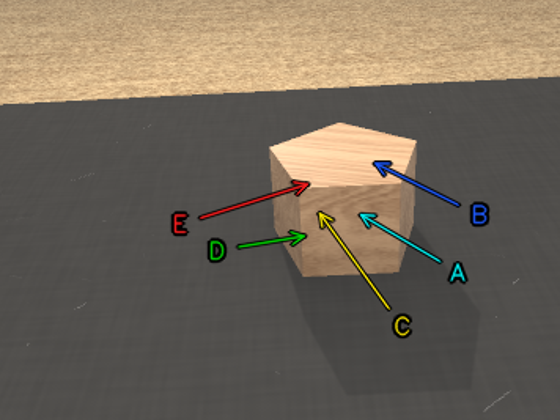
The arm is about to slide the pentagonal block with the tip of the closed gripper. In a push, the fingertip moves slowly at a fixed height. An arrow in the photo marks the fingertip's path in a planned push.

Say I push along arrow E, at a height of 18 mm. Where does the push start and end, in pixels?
From [200, 218] to [307, 184]

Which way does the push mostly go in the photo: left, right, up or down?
right

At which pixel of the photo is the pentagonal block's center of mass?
[345, 198]

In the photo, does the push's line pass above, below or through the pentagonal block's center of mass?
Above it

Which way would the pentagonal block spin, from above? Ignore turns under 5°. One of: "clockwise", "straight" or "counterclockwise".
clockwise
